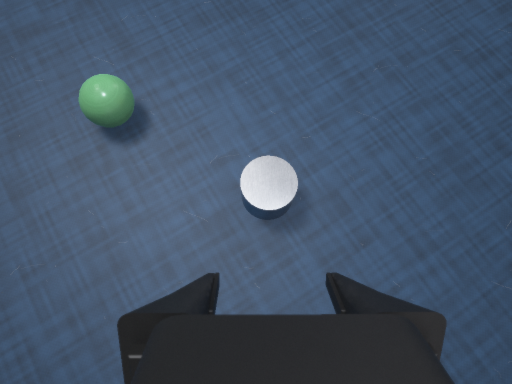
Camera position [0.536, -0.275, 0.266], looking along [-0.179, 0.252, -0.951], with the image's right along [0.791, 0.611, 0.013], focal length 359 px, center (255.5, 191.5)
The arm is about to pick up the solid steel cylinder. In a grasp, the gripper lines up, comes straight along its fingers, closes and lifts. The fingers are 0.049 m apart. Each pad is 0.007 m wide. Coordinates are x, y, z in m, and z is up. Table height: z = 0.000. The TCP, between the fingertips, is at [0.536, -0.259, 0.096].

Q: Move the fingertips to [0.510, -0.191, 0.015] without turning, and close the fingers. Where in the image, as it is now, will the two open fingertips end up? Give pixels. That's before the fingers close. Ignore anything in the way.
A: [260, 189] and [326, 189]

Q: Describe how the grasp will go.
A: A finger hits the solid steel cylinder on the way in.

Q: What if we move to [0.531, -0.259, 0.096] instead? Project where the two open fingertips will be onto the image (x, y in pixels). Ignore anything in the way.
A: [211, 272] and [317, 272]

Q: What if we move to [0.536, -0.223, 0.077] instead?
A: [264, 227] and [356, 227]
